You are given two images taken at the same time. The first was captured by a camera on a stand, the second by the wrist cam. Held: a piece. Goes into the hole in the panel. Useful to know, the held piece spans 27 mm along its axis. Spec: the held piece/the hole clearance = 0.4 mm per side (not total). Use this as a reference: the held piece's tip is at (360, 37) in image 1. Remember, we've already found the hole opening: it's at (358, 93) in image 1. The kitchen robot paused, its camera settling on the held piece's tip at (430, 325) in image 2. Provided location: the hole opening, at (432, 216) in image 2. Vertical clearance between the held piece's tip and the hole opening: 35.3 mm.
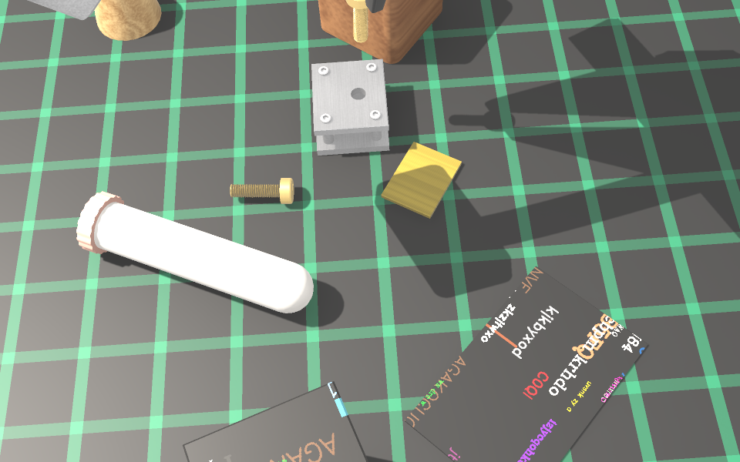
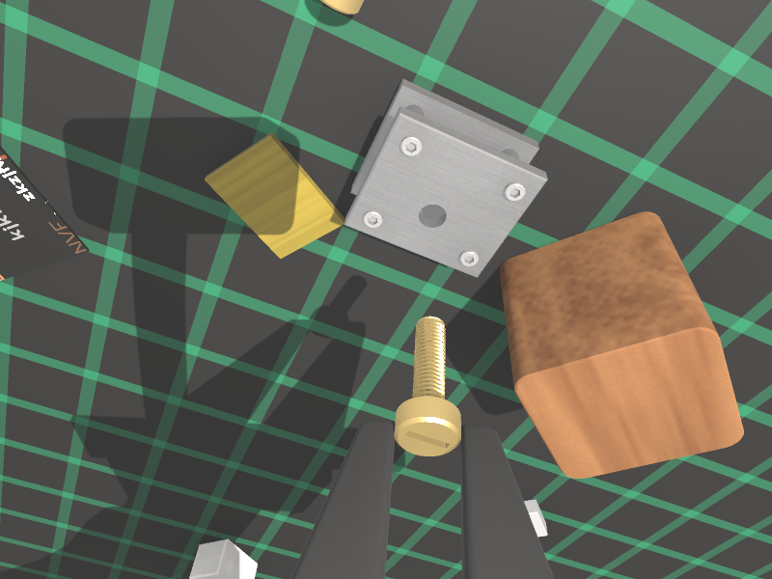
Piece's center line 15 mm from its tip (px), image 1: (360, 11)
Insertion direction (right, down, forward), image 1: [0.04, 0.48, 0.88]
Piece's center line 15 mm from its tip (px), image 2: (429, 384)
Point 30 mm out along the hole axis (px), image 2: (432, 297)
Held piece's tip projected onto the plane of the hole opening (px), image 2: (431, 226)
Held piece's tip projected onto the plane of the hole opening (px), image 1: (364, 91)
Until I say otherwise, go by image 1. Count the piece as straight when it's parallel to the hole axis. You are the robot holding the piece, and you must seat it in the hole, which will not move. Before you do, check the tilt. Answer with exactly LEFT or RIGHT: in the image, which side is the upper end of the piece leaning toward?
RIGHT
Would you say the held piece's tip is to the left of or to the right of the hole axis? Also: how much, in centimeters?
0.3 cm right
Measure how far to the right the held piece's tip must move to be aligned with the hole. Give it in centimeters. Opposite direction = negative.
-0.3
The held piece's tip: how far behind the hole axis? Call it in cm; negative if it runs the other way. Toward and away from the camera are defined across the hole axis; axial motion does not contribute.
0.1
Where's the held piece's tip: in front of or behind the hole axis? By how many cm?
0.1 cm behind
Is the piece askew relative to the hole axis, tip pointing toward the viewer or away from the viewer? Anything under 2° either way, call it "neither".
neither
